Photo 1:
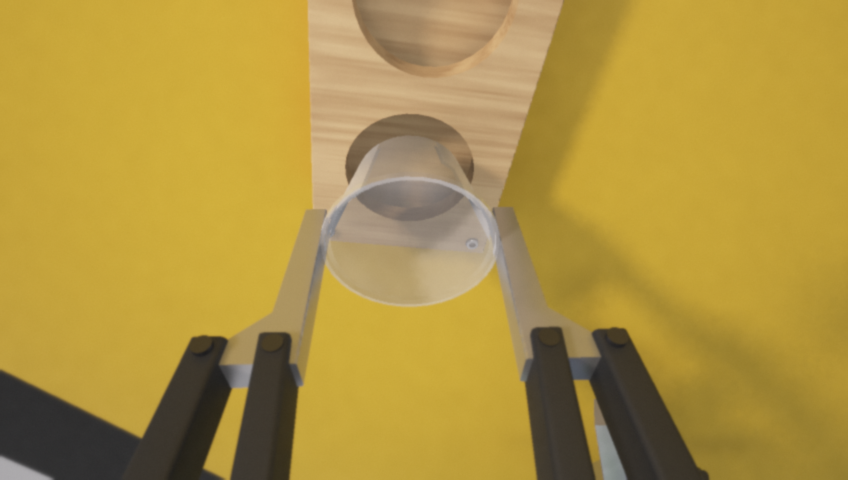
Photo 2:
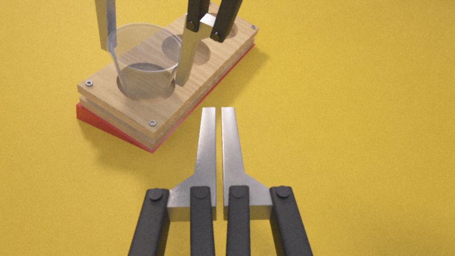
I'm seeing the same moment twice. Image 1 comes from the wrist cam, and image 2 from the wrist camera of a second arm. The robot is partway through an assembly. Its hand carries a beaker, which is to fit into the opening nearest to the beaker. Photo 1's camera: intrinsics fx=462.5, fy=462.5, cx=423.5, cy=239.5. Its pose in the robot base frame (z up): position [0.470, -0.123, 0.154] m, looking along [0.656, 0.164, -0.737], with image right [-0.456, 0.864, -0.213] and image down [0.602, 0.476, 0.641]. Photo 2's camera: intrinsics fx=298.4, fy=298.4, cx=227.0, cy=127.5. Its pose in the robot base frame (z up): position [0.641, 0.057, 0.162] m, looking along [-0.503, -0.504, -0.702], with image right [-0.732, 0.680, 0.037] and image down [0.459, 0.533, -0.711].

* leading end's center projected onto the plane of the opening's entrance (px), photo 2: [145, 83]
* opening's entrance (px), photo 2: [146, 81]
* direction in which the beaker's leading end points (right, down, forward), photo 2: [-0.25, 0.60, 0.76]
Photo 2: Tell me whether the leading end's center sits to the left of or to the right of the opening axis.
left
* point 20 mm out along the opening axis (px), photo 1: [410, 211]
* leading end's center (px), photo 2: [145, 81]
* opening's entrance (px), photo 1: [409, 172]
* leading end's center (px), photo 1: [409, 181]
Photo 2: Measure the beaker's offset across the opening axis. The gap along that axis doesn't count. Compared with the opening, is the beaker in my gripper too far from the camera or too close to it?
It's too close to the camera.
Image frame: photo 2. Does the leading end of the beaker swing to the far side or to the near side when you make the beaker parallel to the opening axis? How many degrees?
0°
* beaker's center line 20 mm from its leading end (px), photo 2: [146, 60]
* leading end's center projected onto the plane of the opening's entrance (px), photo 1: [409, 178]
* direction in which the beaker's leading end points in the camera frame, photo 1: [-0.03, -0.68, 0.73]
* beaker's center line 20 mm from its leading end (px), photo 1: [410, 221]
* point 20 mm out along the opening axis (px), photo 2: [148, 60]
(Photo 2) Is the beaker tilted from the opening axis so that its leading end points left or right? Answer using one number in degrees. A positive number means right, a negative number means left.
0
